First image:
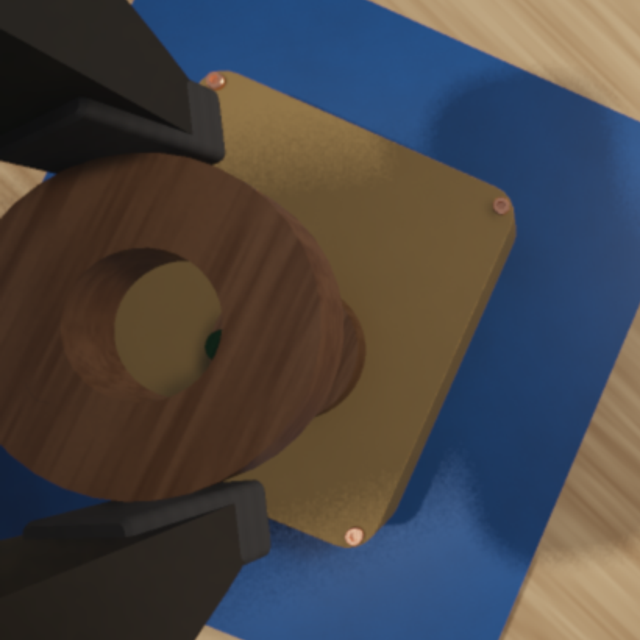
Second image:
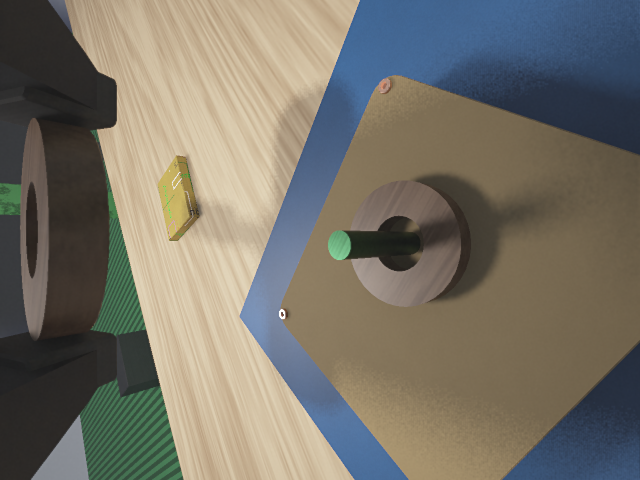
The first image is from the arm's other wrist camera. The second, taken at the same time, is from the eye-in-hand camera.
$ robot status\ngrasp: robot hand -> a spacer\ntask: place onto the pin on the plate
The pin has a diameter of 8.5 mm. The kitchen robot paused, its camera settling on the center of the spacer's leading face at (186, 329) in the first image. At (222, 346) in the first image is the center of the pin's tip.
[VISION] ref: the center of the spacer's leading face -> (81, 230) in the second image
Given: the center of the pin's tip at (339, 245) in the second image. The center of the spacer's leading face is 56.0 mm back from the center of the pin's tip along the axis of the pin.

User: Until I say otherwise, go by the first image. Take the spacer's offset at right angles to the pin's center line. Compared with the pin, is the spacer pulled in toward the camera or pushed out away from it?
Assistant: Pulled in
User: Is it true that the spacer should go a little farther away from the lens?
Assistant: Yes
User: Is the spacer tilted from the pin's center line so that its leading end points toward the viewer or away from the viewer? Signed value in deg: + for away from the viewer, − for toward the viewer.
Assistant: 0
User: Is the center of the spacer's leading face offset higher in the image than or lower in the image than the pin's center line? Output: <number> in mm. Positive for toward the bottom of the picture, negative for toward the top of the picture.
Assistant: -2.5
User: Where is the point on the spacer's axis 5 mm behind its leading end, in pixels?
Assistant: (161, 326)
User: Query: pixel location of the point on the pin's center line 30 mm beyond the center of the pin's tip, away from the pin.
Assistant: (129, 340)
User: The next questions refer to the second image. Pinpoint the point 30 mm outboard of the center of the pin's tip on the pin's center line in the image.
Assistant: (250, 247)
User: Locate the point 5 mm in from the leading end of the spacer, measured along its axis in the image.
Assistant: (52, 230)
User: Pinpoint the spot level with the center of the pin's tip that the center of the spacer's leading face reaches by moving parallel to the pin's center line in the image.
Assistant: (279, 232)
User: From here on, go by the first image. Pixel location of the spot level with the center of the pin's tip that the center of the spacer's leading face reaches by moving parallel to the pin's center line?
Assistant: (334, 345)
